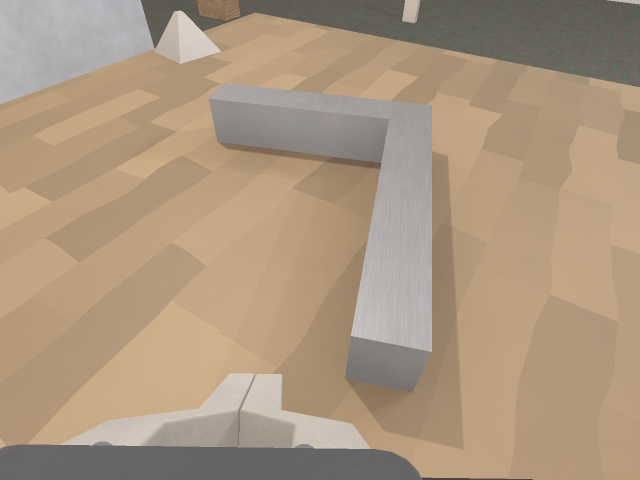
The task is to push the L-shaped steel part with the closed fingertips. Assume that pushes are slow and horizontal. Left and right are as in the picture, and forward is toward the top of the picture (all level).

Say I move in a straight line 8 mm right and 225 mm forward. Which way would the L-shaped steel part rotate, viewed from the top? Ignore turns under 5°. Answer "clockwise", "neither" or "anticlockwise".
clockwise

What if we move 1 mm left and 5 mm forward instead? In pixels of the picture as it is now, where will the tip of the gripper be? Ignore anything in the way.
(255, 374)
